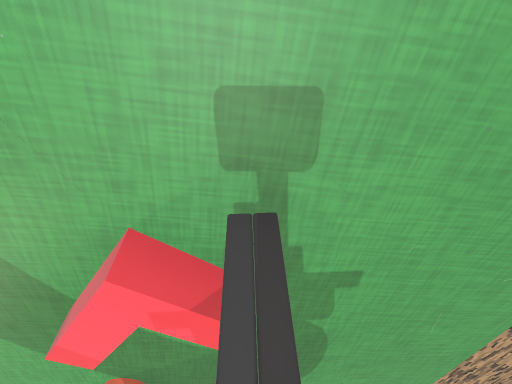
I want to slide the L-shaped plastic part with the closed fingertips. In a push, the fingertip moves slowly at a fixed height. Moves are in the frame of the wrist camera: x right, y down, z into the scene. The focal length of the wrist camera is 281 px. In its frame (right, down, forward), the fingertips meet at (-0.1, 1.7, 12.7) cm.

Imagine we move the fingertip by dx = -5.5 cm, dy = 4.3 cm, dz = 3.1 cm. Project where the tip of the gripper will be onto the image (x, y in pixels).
(155, 299)

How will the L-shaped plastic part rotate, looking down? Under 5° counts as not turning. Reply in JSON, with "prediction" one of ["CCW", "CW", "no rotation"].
{"prediction": "no rotation"}
